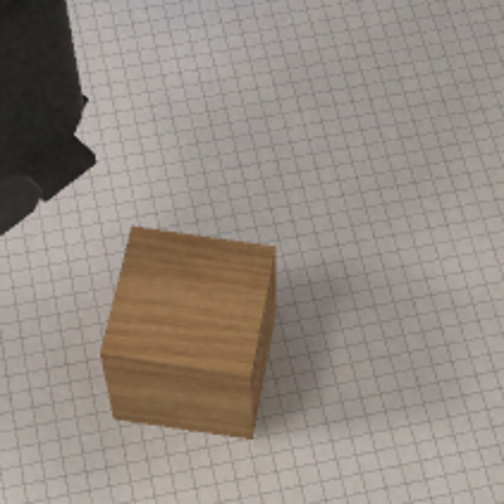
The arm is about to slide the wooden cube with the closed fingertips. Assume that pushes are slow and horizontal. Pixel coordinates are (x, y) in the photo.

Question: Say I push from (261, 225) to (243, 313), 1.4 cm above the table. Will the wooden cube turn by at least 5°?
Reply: Yes
